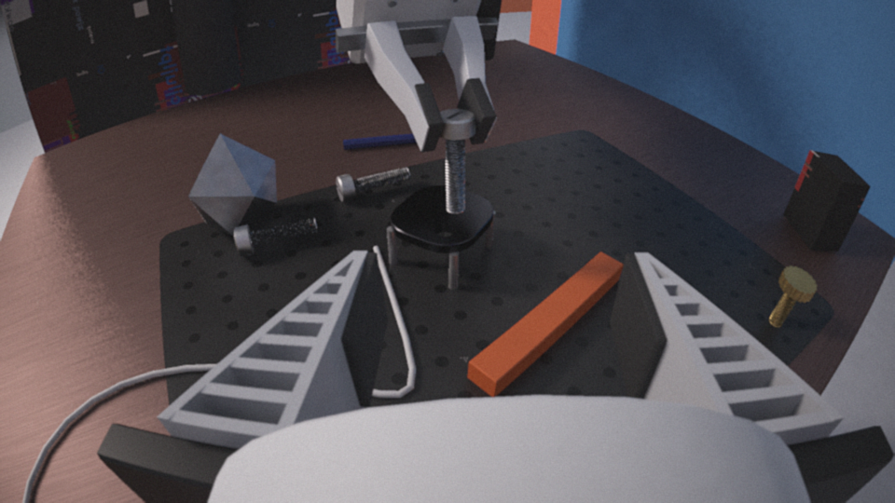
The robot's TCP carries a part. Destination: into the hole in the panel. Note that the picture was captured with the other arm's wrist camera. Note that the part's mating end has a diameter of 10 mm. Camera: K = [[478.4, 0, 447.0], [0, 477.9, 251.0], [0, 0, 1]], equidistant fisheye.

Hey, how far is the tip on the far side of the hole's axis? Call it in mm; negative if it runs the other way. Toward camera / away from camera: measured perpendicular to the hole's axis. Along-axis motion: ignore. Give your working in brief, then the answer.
Tip at (455, 209), hole at (444, 230)
Gap along the axis ≈ 14.0 mm
Pushed straight in, it lands at (454, 230)
Its miss has a component of 0.6 px towards the camera
Scale that way ≈ 1.1 px/mm
Offset = 0.6 / 1.1 = 0.5 mm
So: -0.5
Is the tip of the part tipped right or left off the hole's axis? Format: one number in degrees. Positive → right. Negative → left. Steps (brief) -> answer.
Tip at (455, 209)
50 mm back along its center line: (455, 119)
If it were straight, that would be at (458, 121)
The difference has a component of 3.4 px left
At about 2.13 px/mm, that's 3.4 / 2.13 = 1.6 mm
Its top leans asin(1.6 / 50) = 2° that way, so its tip points right
So: 2
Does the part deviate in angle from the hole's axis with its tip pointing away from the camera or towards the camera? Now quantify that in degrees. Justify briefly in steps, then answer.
Tip at (455, 209)
50 mm back along its center line: (455, 119)
If it were straight, that would be at (458, 121)
The difference has a component of 2.3 px away from the camera
At about 0.83 px/mm, that's 2.3 / 0.83 = 2.8 mm
Its top leans asin(2.8 / 50) = 3° that way, so its tip points towards the camera
So: Towards, 3°
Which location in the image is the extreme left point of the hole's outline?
(434, 229)
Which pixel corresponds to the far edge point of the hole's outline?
(445, 223)
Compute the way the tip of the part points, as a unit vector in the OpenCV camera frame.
[0.01, 0.81, 0.59]
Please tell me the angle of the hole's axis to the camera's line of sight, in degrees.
53°
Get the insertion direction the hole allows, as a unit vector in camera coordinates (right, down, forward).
[-0.02, 0.78, 0.63]
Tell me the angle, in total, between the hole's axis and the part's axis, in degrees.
4°
